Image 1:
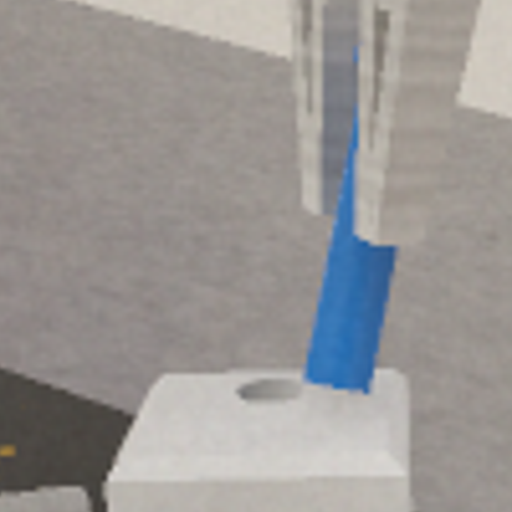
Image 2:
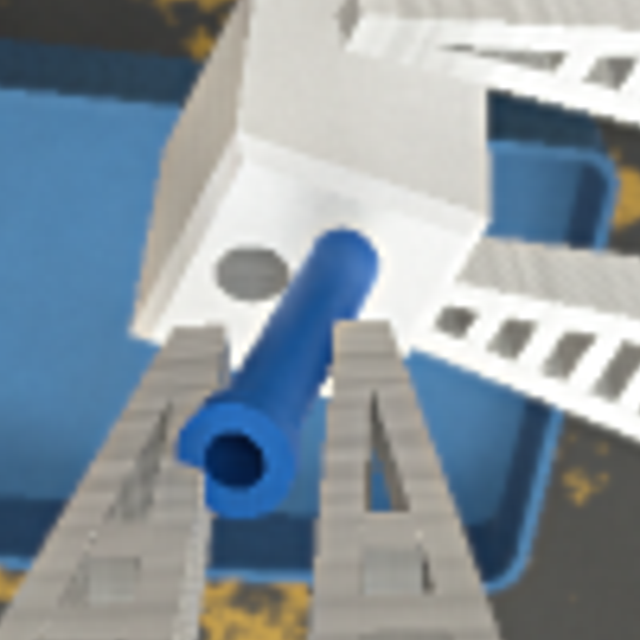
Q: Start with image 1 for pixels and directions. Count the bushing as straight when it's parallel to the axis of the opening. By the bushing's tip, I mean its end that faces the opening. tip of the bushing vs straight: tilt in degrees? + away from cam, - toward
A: -17°
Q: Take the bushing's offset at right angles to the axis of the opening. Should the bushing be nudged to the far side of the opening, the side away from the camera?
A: Yes
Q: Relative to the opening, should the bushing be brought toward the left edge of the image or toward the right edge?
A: It should be brought toward the left edge.
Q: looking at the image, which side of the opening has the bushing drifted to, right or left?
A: right
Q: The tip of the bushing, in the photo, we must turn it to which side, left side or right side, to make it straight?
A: right
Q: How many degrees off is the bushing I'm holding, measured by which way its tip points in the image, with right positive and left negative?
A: -14°
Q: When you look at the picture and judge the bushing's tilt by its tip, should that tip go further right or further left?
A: The tip should go further right.
